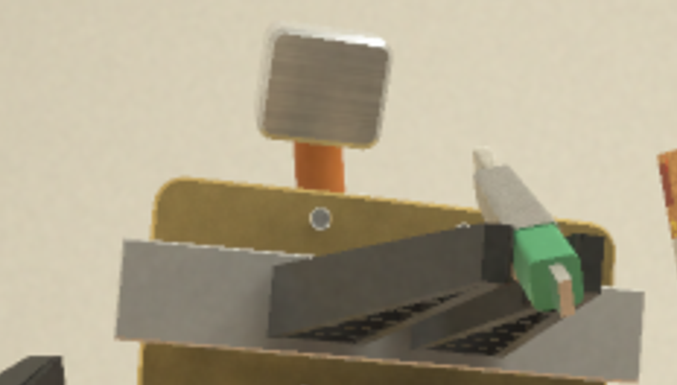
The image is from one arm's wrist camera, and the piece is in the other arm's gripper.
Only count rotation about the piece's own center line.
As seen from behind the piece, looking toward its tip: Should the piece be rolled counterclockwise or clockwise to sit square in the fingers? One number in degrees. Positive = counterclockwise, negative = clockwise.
18
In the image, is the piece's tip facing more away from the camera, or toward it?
Toward
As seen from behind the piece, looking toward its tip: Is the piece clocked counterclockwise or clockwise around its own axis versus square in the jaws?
Clockwise
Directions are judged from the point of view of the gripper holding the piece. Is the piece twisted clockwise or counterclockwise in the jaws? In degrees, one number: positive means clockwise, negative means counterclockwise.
18
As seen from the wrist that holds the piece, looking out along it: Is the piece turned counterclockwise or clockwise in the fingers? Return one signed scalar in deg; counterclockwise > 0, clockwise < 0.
-18
